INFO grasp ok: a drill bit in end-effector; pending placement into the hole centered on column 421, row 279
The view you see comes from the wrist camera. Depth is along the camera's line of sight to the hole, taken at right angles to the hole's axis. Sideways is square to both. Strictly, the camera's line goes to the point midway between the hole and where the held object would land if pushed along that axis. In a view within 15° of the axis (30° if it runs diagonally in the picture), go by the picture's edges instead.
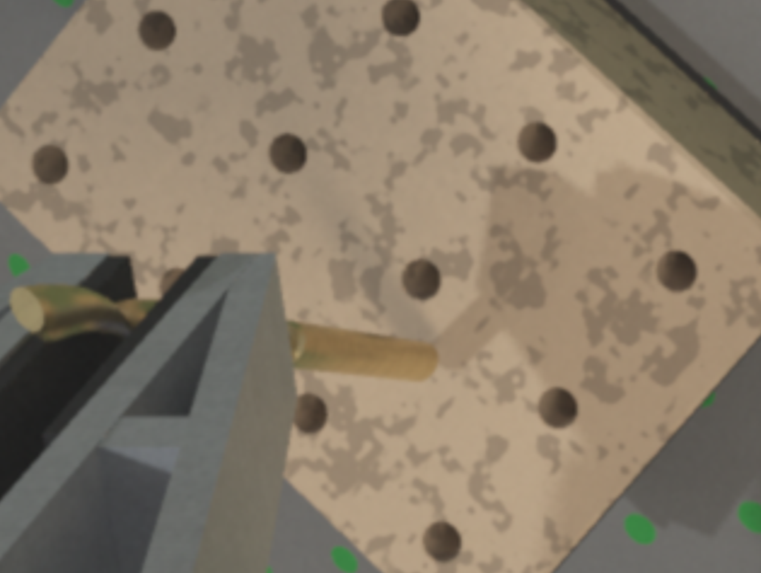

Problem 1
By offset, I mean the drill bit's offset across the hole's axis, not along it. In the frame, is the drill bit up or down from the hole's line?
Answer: It's down from the line in the frame.
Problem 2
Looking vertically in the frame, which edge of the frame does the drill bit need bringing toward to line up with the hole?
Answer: The top edge
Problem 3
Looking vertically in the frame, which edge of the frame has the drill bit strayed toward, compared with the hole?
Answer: The bottom edge
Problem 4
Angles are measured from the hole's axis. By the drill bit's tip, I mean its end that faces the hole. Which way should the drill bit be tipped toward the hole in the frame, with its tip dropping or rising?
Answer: rising
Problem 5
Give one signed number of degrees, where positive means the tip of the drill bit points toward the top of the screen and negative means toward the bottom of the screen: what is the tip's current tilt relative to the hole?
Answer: -22
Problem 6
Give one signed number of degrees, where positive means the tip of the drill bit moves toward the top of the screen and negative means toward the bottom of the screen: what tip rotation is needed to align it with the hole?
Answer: 22
